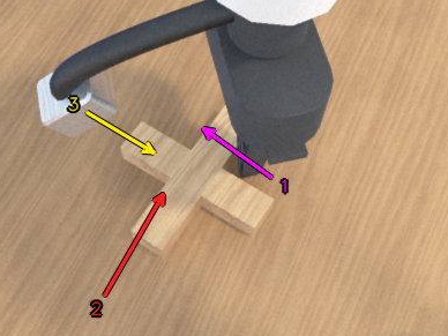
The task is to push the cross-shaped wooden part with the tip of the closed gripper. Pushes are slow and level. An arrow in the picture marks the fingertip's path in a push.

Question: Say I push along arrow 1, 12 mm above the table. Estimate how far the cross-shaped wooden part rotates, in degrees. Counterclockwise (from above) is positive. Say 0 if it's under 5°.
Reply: 32
